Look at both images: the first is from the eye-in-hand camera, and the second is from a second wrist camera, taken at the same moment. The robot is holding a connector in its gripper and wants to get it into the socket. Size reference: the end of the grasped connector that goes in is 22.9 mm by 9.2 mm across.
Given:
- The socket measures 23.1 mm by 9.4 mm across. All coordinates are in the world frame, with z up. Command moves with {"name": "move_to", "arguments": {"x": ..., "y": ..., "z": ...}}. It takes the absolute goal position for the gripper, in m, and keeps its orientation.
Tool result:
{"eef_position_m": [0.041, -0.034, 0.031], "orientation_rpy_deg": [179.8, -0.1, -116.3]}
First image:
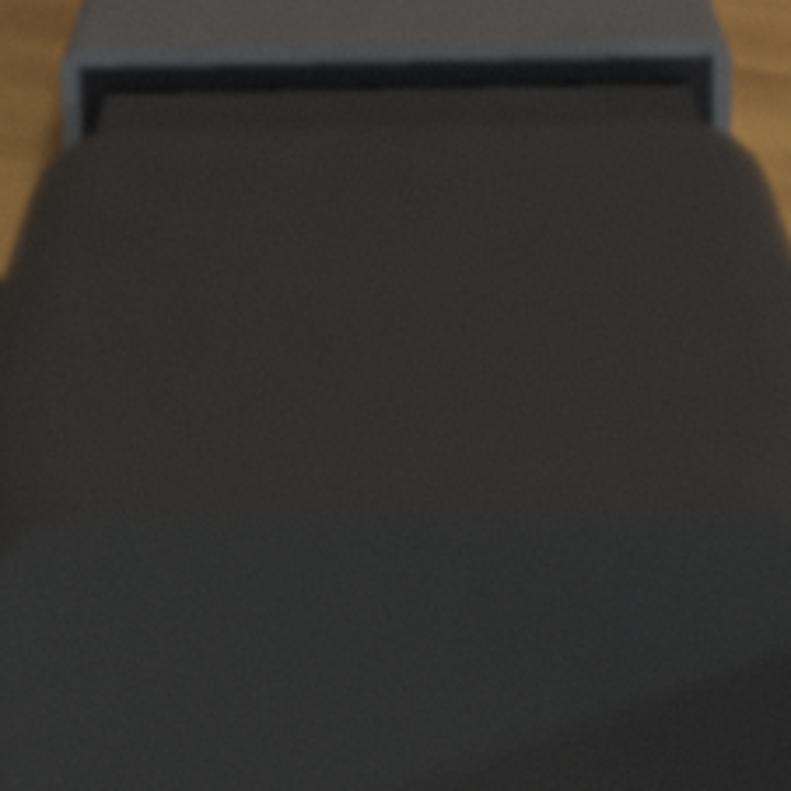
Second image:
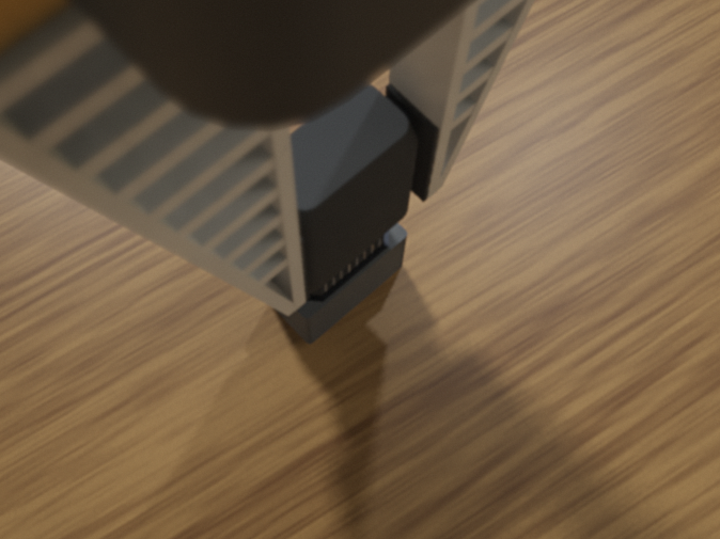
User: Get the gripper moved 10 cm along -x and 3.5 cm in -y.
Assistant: {"name": "move_to", "arguments": {"x": -0.059, "y": -0.069, "z": 0.031}}
